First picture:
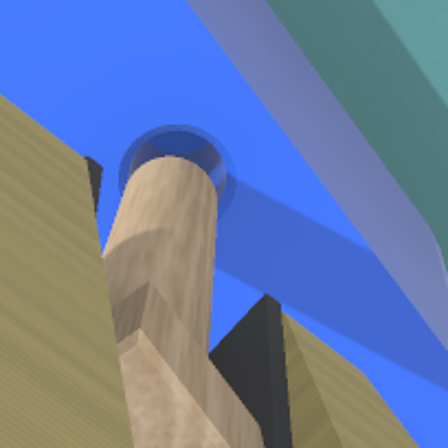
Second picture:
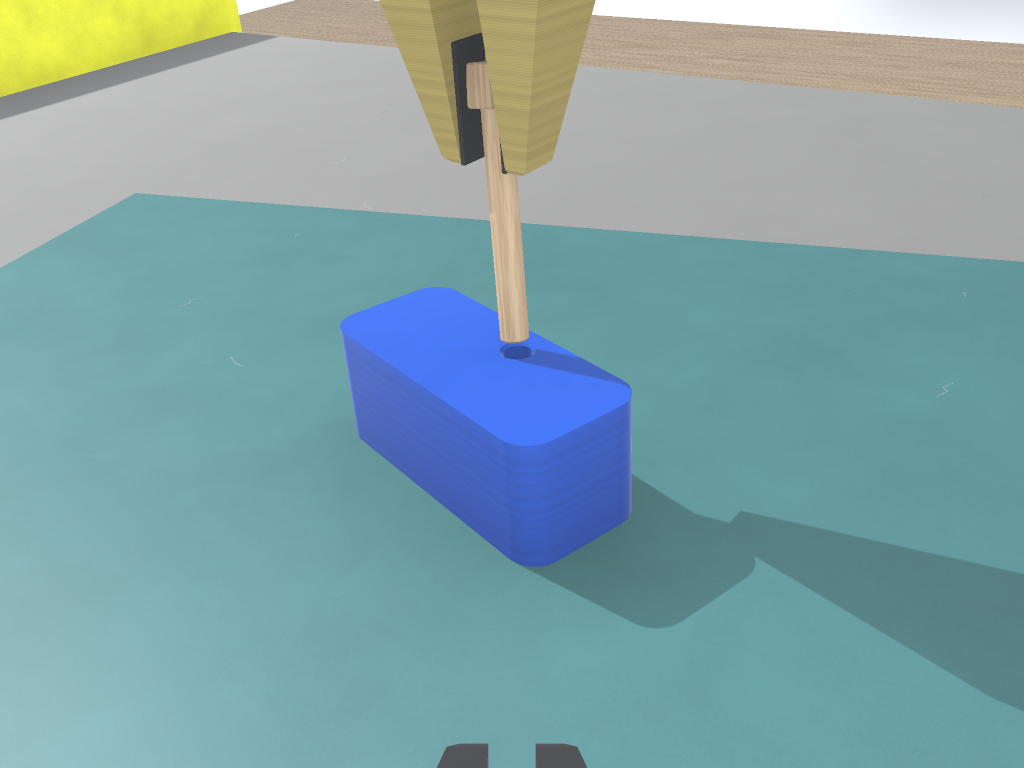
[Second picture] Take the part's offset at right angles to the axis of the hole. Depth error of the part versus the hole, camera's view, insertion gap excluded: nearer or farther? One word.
nearer
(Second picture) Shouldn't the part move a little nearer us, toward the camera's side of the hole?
No
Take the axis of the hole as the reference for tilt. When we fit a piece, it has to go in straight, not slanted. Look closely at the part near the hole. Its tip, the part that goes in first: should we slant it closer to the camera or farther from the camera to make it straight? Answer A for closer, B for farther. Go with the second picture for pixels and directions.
B
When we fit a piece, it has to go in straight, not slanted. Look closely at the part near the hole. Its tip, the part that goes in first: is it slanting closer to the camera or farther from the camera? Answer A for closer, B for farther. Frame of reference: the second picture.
A
